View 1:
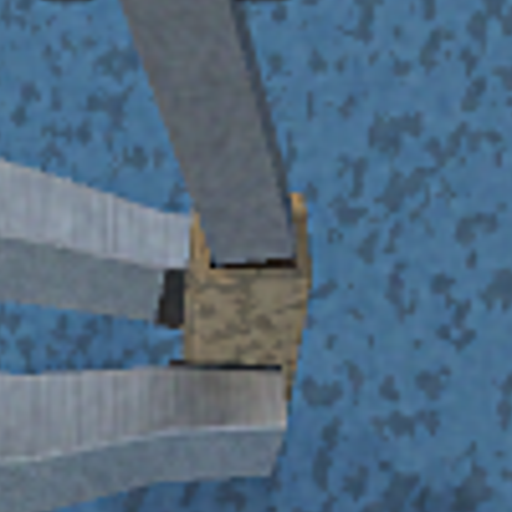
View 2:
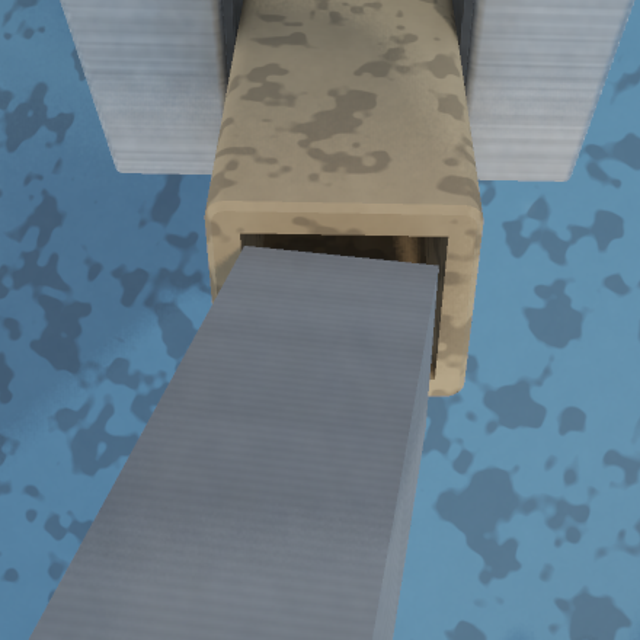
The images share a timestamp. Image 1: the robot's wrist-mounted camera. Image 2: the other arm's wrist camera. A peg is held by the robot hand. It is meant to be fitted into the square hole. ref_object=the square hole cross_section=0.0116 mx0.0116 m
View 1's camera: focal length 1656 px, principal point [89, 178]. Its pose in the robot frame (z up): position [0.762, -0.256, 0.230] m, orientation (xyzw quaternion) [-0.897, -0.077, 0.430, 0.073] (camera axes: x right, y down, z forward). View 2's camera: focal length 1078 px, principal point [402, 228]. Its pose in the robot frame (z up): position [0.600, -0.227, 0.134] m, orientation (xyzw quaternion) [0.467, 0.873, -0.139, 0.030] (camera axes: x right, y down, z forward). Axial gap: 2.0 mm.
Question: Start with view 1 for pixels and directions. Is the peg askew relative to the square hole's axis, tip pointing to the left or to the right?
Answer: Right

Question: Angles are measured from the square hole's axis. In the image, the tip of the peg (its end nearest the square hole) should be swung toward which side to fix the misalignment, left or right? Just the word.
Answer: left

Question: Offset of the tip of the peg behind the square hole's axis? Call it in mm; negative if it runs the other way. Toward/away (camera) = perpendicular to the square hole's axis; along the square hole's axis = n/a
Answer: -0.2

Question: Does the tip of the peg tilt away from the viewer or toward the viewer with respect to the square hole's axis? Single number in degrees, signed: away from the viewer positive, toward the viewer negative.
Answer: 11

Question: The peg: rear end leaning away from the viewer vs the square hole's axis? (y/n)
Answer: No
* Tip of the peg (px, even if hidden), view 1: [253, 227]
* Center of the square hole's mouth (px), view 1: [252, 235]
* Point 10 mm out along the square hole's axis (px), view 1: [257, 189]
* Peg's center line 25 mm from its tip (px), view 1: [224, 133]
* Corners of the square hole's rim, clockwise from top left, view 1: [207, 201], [291, 201], [298, 269], [211, 269]
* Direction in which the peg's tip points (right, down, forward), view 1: [0.22, 0.49, 0.84]
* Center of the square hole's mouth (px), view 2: [343, 310]
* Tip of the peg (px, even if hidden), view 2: [339, 334]
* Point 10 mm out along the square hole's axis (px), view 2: [341, 443]
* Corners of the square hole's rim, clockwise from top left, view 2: [239, 233], [448, 236], [434, 379], [248, 377]
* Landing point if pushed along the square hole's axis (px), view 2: [340, 310]
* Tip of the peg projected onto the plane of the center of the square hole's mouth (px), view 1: [252, 236]

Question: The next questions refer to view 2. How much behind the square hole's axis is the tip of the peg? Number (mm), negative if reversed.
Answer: 0.0

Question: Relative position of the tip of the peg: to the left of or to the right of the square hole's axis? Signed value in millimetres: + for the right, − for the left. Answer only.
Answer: -0.2

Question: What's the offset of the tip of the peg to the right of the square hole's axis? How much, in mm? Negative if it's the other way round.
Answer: -0.2
